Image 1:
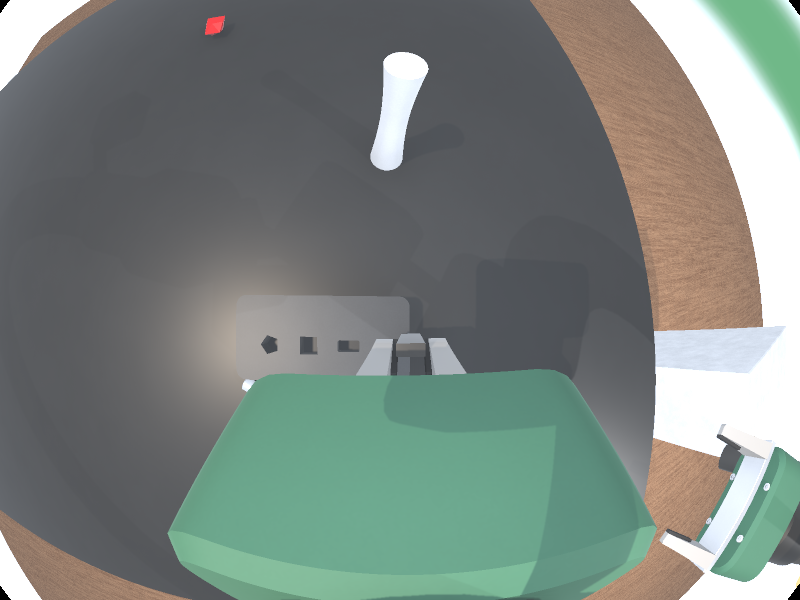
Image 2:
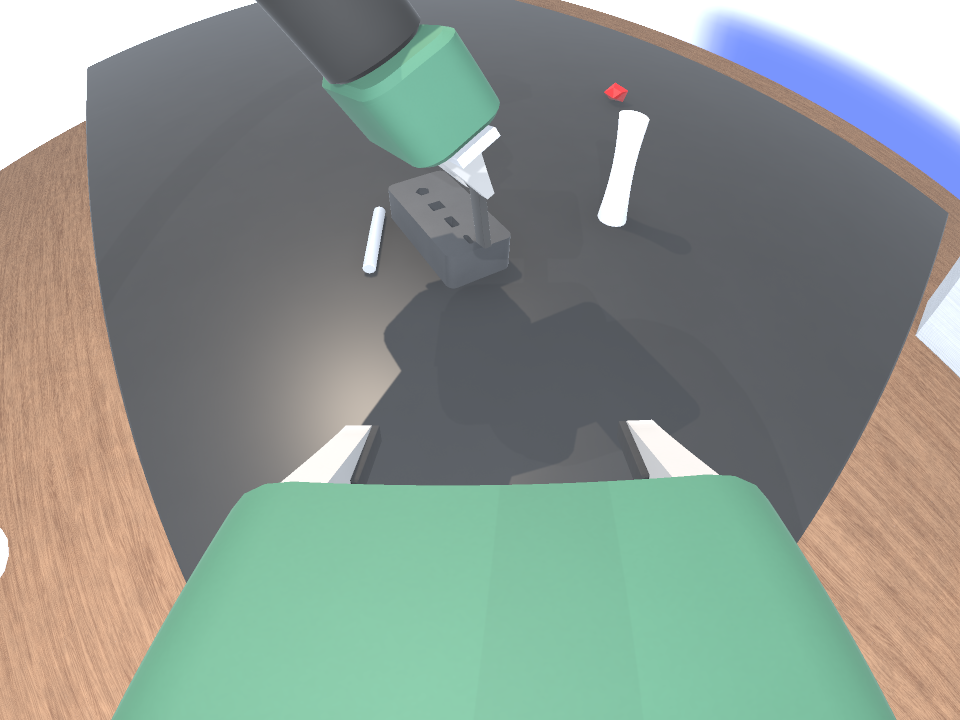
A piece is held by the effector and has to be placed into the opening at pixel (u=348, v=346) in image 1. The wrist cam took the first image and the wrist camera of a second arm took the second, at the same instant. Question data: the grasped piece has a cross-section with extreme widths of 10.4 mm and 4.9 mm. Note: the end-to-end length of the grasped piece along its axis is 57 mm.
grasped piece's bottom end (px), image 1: [410, 338]
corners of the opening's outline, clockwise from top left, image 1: [337, 340], [359, 340], [359, 352], [337, 352]
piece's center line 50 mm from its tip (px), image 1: [410, 348]
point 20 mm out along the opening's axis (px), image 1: [347, 348]
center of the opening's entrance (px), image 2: [451, 221]
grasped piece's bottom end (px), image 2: [483, 244]
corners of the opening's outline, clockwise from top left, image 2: [443, 218], [451, 215], [460, 224], [451, 227]
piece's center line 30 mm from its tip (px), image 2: [478, 200]
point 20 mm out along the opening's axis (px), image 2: [451, 196]
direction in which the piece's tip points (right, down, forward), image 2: [0.10, 0.71, 0.70]
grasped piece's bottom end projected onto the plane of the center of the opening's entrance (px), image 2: [483, 246]
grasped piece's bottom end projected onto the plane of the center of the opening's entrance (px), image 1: [409, 338]
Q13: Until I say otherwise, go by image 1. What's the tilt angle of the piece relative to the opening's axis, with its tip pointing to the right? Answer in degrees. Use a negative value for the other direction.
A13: 10
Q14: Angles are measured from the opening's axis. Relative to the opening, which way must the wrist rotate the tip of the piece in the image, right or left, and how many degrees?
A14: Left, 10 degrees
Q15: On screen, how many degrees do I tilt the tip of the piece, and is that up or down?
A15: 2°, down
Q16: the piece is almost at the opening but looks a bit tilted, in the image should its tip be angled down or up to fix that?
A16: its tip should be angled down.
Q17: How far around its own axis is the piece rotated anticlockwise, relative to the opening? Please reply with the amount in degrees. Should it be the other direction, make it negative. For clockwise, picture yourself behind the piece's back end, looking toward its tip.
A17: 1
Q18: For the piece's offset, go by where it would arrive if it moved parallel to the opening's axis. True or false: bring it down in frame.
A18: True
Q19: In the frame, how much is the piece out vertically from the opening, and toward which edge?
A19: 4 mm, toward the top edge
